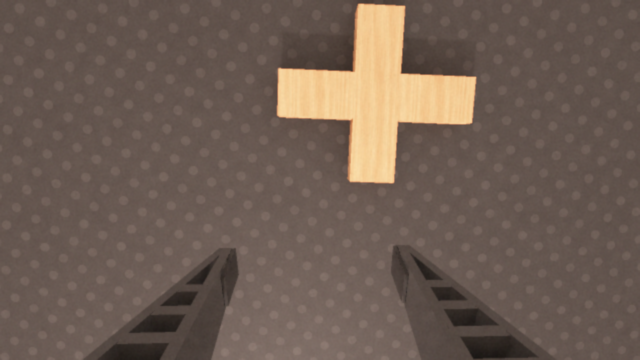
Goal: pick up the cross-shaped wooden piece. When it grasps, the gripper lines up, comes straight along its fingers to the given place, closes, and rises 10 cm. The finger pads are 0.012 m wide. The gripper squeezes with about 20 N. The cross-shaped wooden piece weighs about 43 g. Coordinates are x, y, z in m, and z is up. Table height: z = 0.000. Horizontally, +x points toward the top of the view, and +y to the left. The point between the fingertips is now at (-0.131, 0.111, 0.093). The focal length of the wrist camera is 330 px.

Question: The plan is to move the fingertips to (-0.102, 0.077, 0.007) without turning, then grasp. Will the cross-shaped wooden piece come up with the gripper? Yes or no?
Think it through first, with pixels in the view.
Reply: Open fingertips: (322, 168) and (414, 167)
Their height above the table: 0.007 m
Way in: clear.
The fingers overlap it by 0.008 m from their tips.
Width at the pads: 0.027 m
Once gripped, the pads press on it head-on.
Weight: about 43 g
Center of mass: (374, 97)
The pads can hold that.
Answer: Yes

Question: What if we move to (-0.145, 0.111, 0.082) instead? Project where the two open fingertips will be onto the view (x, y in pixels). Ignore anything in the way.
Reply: (244, 283) and (384, 281)

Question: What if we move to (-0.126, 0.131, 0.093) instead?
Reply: (184, 247) and (339, 245)

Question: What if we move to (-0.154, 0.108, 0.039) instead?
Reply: (267, 266) and (373, 264)

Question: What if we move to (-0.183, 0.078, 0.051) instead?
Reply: (322, 327) and (433, 325)

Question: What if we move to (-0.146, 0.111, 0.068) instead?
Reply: (250, 273) and (378, 271)

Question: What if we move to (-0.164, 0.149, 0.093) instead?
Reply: (143, 344) and (295, 341)
